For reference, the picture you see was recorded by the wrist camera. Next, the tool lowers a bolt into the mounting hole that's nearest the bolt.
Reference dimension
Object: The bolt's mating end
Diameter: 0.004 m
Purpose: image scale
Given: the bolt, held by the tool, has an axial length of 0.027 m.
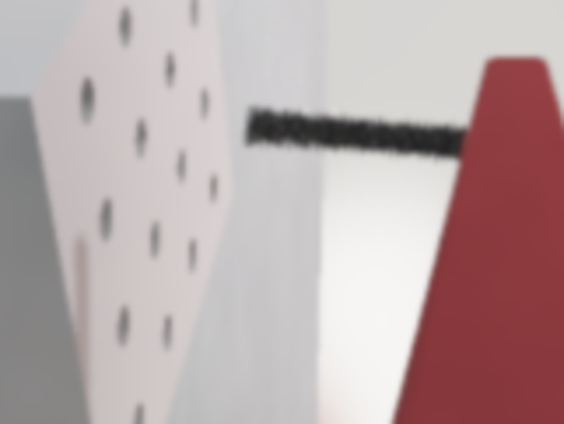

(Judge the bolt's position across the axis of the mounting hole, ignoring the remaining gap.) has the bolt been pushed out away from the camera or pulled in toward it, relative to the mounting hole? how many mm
pulled in toward the camera, 2.1 mm

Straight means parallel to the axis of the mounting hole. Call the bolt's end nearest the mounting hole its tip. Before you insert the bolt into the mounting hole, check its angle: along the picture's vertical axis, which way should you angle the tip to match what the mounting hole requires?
Down

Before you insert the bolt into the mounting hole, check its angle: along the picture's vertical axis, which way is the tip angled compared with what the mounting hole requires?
Up

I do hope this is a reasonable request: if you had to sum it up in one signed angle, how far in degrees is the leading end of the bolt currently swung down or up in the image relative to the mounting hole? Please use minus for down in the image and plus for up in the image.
+4°

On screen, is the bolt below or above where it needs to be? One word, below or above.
below

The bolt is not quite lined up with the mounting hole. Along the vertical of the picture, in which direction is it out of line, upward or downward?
Downward

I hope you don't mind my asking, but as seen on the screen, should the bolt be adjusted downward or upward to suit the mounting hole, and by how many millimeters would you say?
Upward, 1.9 mm
